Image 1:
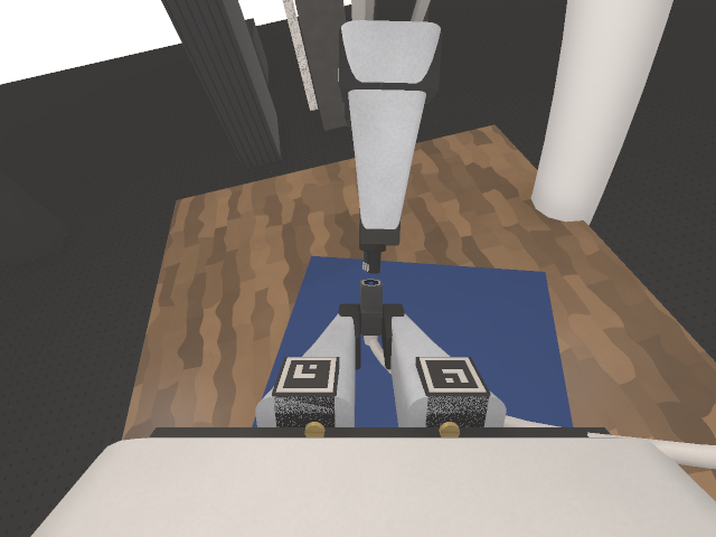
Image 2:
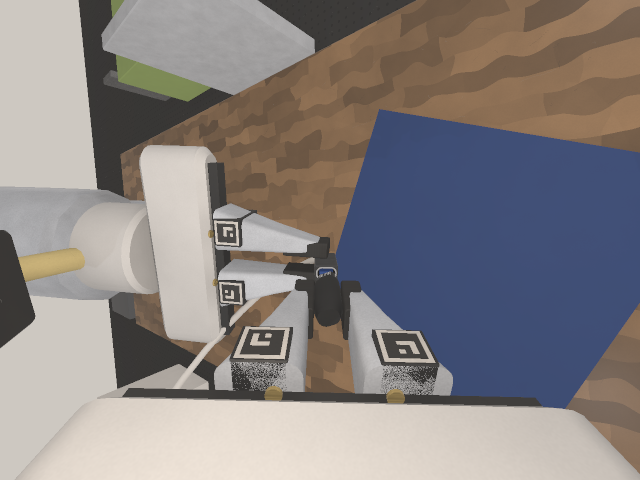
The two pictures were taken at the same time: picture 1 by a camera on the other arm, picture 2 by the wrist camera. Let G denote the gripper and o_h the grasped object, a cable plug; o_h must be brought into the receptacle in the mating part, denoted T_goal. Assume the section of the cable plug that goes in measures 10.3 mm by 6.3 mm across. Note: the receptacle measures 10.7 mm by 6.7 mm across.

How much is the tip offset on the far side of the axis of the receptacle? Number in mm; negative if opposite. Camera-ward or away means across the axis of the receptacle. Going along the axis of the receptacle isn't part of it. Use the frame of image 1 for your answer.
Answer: 0.0

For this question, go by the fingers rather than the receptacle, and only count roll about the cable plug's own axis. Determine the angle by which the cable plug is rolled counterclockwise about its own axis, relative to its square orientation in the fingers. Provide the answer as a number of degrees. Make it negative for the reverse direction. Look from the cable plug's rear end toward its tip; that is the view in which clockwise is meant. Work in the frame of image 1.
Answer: 22

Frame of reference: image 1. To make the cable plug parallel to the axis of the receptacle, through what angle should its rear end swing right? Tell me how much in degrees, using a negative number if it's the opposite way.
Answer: -1

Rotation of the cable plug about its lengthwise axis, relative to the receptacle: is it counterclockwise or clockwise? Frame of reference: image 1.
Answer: Counterclockwise

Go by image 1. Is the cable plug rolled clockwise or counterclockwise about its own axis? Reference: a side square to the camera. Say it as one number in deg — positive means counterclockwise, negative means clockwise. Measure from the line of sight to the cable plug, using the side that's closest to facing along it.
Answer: 24
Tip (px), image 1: [371, 271]
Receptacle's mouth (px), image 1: [371, 282]
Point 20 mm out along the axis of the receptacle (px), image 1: [371, 239]
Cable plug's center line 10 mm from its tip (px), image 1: [372, 249]
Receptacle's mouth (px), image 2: [326, 273]
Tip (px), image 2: [326, 277]
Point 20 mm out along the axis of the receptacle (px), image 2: [328, 288]
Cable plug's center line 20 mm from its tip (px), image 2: [327, 294]
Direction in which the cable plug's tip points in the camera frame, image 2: [0.00, -0.32, 0.95]
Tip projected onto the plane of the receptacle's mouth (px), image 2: [326, 273]
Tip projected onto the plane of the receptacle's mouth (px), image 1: [371, 282]

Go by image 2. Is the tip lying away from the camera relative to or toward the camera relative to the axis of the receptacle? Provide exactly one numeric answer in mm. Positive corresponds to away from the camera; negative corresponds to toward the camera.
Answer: 0.2
